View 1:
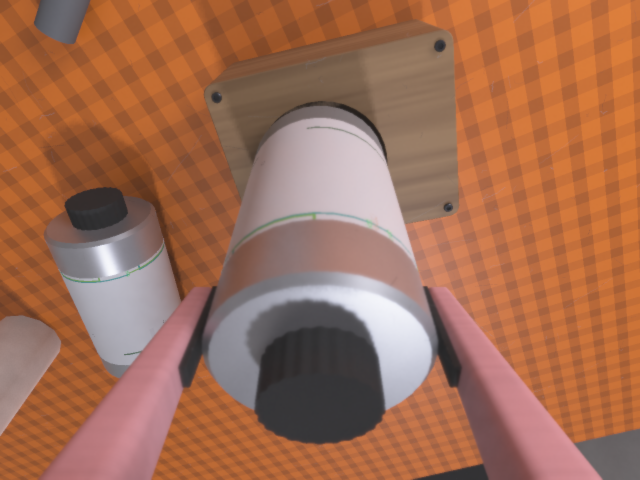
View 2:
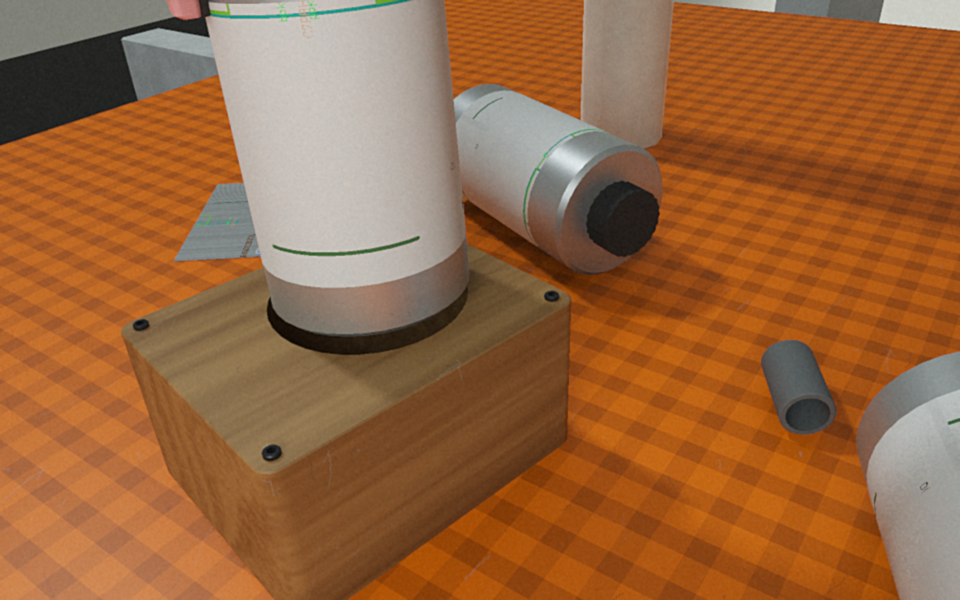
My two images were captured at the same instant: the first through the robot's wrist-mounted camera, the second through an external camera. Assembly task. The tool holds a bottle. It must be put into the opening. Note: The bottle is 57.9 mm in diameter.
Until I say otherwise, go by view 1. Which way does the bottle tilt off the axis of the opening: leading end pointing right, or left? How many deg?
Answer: 0 degrees
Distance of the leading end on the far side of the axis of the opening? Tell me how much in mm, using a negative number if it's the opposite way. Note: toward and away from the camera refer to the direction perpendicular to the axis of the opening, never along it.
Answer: -0.5
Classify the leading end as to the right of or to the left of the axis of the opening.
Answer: left
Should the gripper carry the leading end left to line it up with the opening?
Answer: no
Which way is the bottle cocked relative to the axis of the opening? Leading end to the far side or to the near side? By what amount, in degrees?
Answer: 4 degrees to the near side
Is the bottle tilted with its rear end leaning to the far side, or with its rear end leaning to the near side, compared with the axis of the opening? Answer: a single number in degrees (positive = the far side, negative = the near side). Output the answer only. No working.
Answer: 4
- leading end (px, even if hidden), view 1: (319, 168)
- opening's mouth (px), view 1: (322, 167)
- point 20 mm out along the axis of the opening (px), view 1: (323, 185)
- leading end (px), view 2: (372, 288)
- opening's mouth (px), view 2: (368, 295)
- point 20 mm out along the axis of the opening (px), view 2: (360, 235)
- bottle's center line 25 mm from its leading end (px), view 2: (359, 209)
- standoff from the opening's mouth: 2.2 mm
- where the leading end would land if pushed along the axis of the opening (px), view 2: (373, 294)
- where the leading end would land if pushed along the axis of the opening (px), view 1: (319, 166)
